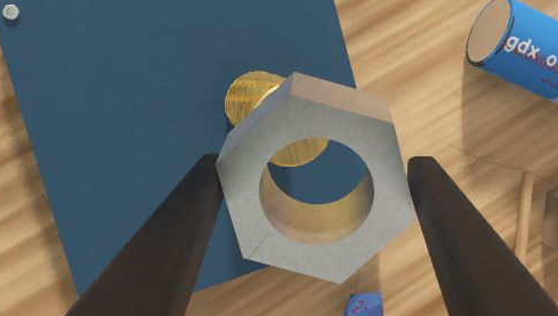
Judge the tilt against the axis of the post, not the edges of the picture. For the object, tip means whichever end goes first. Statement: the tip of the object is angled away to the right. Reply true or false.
true

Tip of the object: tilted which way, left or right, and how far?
13.9° to the right

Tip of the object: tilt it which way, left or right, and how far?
13.9° to the left

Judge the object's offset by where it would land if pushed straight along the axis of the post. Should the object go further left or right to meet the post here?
left

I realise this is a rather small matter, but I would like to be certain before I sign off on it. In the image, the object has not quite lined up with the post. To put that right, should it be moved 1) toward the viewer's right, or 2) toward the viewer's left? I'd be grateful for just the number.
2

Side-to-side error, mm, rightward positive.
1 mm

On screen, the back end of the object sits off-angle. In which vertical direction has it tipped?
Down

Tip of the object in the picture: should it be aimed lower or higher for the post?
lower

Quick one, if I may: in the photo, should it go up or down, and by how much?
Up, 4 mm
